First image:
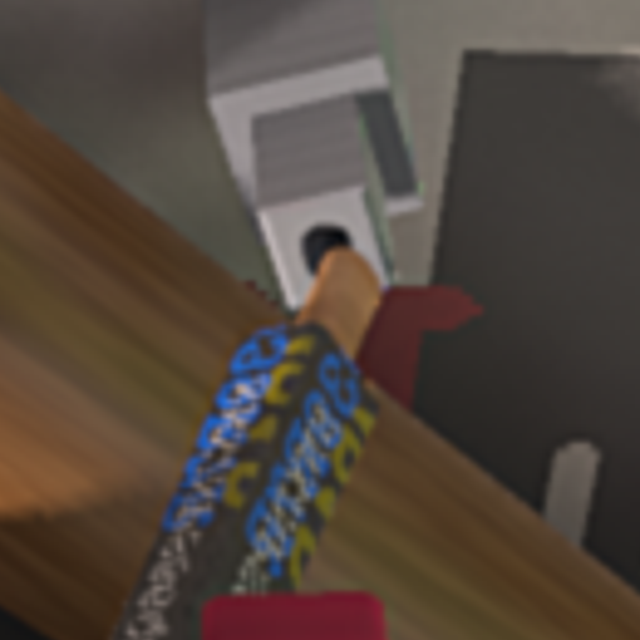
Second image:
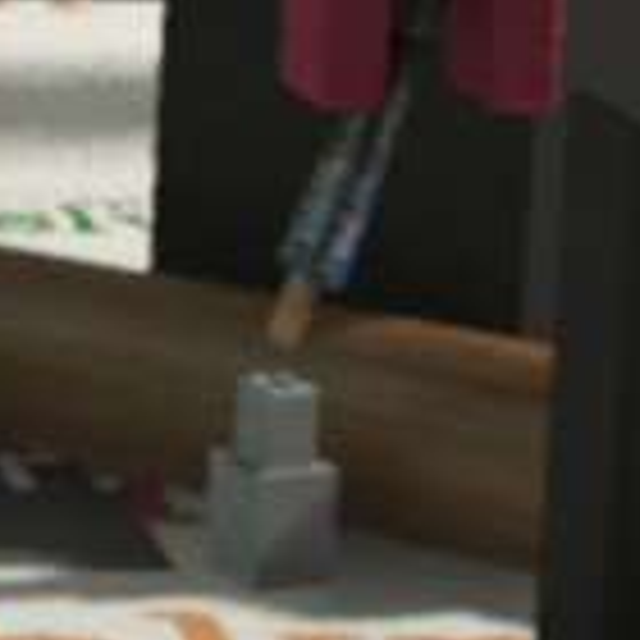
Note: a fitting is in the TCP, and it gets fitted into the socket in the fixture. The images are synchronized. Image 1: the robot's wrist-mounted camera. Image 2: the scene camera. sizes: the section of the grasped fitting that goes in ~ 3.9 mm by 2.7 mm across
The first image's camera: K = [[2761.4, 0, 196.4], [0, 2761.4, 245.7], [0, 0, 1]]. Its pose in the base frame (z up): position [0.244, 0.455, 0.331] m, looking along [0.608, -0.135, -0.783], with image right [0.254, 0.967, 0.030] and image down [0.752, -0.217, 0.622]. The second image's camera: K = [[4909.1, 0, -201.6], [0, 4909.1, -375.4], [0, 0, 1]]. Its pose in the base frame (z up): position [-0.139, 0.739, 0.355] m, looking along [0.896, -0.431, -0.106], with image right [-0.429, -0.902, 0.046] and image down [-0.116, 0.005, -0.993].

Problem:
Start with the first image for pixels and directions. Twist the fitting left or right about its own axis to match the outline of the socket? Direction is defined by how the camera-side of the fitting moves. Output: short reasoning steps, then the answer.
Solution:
Across its tip, its midline runs from [337, 247] to [371, 299]
Matched to the socket, that would run from [346, 246] to [362, 300]
So it's rolled about 17° left
So: right
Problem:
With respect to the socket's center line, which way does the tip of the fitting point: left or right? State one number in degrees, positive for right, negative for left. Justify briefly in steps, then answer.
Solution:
Tip at [354, 273]
20 mm back along its center line: [238, 534]
If it were straight, that would be at [385, 532]
The difference has a component of 146.8 px left
At about 20.46 px/mm, that's 146.8 / 20.46 = 7.2 mm
Its rear end leans asin(7.2 / 20) = 21° that way, so its tip points right
So: 21
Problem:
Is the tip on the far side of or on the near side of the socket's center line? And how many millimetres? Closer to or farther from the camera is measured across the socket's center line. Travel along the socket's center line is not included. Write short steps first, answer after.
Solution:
The first image: tip at [354, 273], socket at [328, 252]
The second image: tip at [280, 343], socket at [278, 382]
Let g be the gap along the axis, d the offset away from the first image's camera, and s the offset to the right in the first image
s ≈ 1.3 mm
In the first image it looks 1.3 mm out along the axis: 0.63 g + 0.78 d - 0.01 s = 1.3
In the second image it looks 4.5 mm out along the axis: 0.97 g + 0.23 d - 0.1 s = 4.5
Solving: g = 5.4 mm, d = -2.7 mm
So: 2.7 mm to the near side
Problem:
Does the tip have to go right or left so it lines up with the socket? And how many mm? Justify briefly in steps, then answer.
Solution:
Tip at [354, 273], socket at [328, 252]
Gap along the axis ≈ 5.5 mm
Pushed straight in, it lands at [347, 211]
Its miss has a component of 23.1 px right
Scale that way ≈ 17.84 px/mm
Offset = 23.1 / 17.84 = 1.3 mm
So: 1.3 mm left
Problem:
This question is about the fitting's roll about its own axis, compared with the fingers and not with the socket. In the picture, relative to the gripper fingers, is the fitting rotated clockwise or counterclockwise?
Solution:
It's rotated counterclockwise.
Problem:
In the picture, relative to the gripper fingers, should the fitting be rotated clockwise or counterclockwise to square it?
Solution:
It should be rotated clockwise.
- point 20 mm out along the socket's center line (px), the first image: [354, 498]
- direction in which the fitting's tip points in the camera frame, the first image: [0.33, -0.63, 0.70]
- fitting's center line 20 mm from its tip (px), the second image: [344, 183]
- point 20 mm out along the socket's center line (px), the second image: [288, 214]
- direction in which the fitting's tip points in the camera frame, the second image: [-0.38, 0.93, -0.03]
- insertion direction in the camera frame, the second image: [-0.05, 0.99, 0.11]
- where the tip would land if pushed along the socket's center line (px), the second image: [277, 388]
